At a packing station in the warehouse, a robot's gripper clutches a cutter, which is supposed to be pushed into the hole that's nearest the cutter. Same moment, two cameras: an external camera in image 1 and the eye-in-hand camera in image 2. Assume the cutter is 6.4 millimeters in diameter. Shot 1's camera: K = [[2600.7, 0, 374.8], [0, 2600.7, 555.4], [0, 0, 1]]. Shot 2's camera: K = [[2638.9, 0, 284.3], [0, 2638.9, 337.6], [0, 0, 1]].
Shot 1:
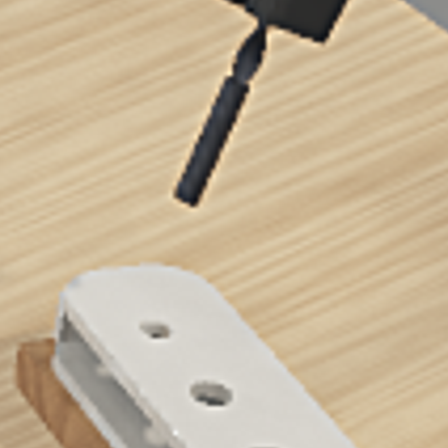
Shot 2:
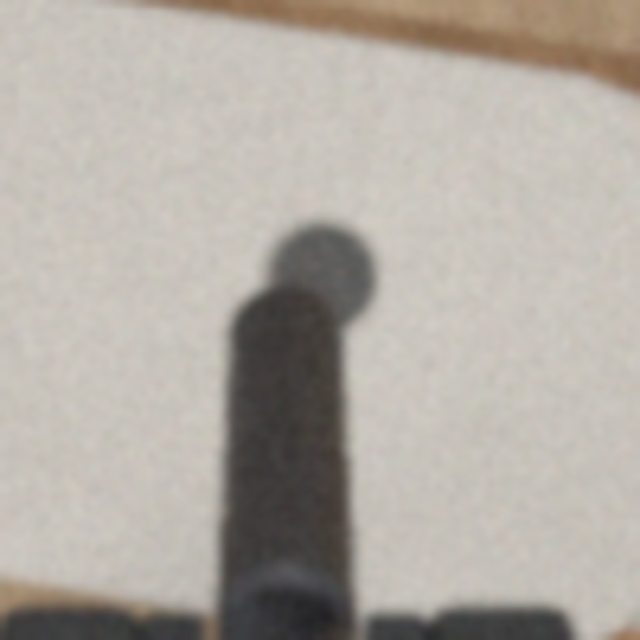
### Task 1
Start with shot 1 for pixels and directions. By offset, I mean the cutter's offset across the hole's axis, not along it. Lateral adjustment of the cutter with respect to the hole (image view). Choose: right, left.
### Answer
Left
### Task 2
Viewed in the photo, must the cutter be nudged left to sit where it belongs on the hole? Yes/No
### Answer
Yes
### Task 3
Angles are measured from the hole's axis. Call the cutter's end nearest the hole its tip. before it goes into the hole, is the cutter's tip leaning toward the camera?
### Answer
yes
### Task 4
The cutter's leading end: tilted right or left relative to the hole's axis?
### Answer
Left
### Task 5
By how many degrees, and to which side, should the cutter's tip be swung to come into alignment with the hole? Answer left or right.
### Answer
13 degrees, right
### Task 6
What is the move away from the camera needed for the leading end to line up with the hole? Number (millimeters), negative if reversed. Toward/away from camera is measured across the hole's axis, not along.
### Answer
-0.7
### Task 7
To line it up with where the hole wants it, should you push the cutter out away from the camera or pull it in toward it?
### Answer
Pull in
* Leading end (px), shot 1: [184, 201]
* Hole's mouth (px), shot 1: [156, 328]
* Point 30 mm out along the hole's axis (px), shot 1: [177, 220]
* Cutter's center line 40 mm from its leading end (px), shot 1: [255, 44]
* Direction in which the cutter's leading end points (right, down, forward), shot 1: [-0.42, 0.86, 0.27]
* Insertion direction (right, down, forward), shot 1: [-0.21, 0.79, 0.57]
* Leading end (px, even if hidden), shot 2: [286, 332]
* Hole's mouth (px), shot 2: [322, 278]
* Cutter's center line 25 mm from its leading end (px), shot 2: [286, 565]
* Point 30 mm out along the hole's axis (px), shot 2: [292, 307]
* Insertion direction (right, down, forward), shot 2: [0.07, -0.08, 0.99]
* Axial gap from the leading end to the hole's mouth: 34.9 mm
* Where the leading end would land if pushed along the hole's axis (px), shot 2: [322, 293]
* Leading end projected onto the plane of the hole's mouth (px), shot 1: [160, 327]
